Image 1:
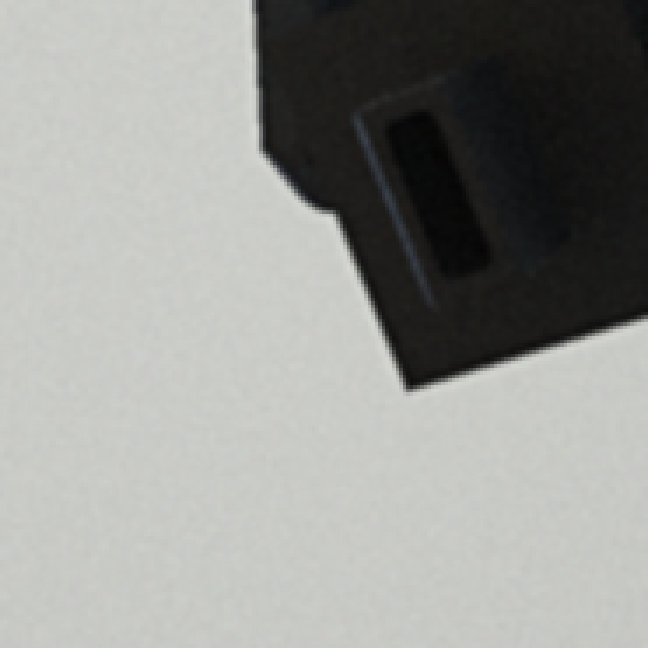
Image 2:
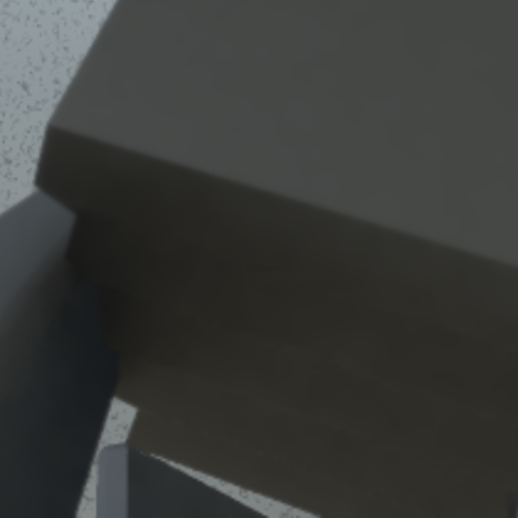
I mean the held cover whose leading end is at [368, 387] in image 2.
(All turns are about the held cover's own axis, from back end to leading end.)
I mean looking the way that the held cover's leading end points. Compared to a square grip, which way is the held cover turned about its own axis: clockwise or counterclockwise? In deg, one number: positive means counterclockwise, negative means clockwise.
-18
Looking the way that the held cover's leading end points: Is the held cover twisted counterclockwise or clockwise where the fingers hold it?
Clockwise
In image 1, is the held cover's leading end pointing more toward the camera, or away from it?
Toward
